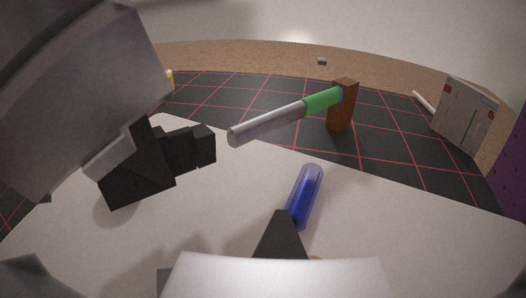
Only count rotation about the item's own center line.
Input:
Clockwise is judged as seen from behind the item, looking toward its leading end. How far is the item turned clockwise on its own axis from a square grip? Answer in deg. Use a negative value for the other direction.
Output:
-8.7
